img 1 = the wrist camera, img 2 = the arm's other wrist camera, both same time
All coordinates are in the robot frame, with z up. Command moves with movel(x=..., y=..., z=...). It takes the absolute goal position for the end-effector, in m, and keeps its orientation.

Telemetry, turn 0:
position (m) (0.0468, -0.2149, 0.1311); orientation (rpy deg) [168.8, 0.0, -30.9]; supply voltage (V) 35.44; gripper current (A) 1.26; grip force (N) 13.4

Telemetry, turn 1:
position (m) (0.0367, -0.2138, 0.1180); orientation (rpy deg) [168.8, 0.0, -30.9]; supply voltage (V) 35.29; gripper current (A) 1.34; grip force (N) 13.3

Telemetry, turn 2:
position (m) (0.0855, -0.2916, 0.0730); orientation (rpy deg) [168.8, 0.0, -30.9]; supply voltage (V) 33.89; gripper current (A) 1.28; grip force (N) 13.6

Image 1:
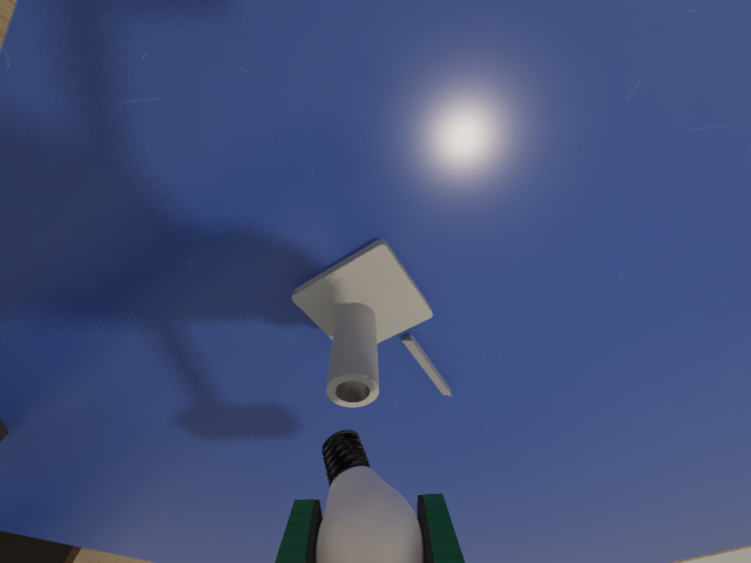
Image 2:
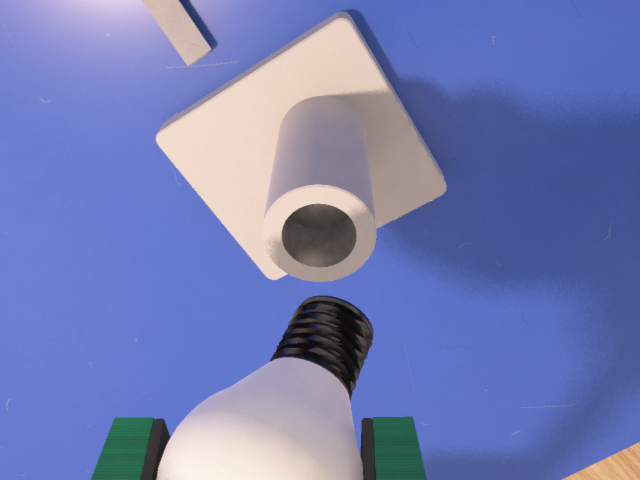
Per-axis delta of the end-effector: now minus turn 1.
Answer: (0.0488, -0.0778, -0.0450)

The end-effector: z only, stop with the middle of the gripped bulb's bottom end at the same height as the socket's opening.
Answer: movel(x=0.0855, y=-0.2916, z=0.0453)

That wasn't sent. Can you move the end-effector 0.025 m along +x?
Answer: movel(x=0.1105, y=-0.2916, z=0.0730)
